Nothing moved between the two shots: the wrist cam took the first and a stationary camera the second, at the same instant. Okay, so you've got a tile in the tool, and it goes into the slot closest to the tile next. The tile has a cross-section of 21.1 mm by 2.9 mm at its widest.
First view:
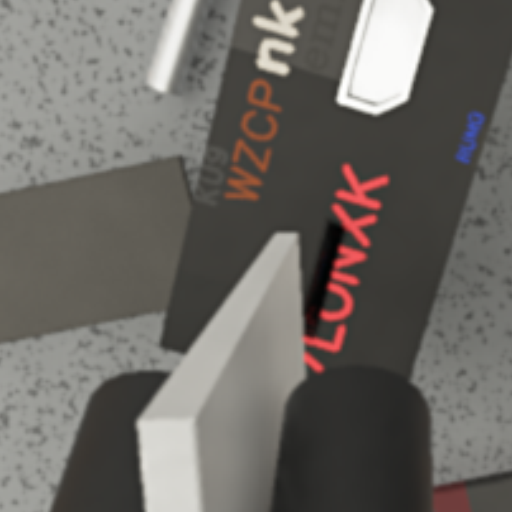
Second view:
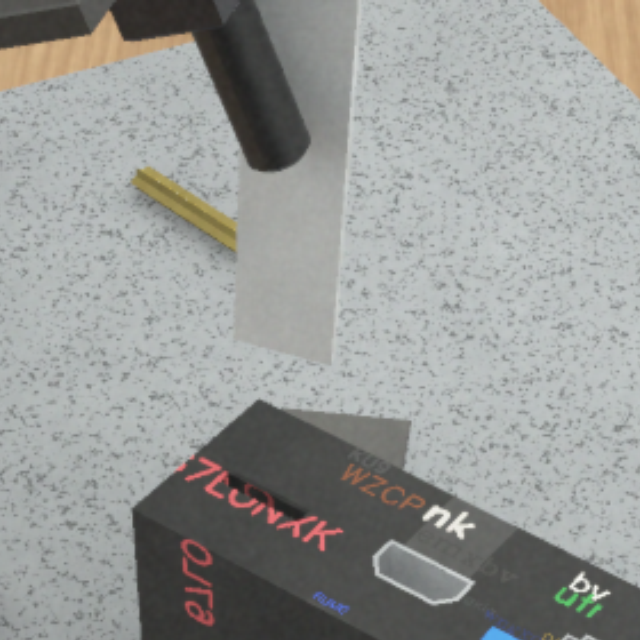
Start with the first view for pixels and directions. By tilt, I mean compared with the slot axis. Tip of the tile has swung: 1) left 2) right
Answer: 1
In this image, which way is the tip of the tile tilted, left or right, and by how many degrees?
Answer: Left, 3.1 degrees
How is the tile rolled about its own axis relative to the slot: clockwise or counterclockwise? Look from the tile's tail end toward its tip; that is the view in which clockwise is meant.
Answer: counterclockwise
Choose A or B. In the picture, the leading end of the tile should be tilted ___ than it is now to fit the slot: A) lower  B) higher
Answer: B
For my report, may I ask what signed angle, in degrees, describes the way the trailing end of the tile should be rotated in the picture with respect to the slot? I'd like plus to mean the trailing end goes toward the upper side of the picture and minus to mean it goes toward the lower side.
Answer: -4.0°
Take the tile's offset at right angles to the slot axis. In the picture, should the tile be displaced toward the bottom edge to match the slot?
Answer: Yes
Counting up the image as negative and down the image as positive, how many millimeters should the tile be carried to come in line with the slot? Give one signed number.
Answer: +5.3 mm
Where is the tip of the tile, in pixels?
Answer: (291, 309)
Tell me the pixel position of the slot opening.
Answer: (320, 282)
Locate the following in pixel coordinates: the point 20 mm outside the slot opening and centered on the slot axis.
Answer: (310, 308)
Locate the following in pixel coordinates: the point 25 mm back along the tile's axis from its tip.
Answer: (278, 344)
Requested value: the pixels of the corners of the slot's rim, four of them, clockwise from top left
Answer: (328, 221), (346, 226), (313, 340), (296, 335)
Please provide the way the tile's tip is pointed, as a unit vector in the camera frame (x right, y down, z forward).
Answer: [-0.05, -0.26, 0.96]
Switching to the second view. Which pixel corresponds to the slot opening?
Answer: (262, 495)
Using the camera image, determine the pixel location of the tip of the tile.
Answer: (284, 348)
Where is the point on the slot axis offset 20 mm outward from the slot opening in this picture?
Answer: (261, 426)
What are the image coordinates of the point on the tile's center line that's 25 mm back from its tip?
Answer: (289, 258)
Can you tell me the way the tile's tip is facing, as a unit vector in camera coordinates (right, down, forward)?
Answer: [-0.09, 0.65, 0.75]
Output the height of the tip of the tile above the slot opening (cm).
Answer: 4.31 cm
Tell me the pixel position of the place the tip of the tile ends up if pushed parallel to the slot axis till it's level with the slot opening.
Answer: (286, 500)
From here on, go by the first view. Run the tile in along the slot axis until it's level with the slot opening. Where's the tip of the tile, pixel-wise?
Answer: (318, 252)
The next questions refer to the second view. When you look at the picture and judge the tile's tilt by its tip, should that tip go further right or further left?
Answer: The tip should go further right.
